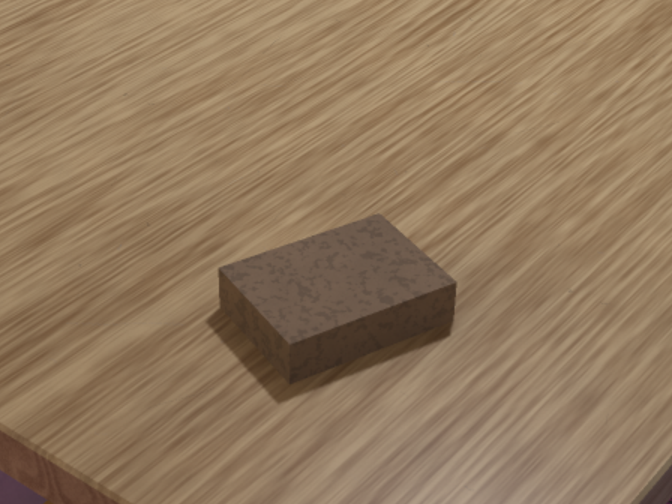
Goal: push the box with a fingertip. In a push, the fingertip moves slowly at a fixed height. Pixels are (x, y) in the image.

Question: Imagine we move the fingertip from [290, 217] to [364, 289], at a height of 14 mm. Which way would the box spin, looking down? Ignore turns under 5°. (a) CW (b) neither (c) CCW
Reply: a
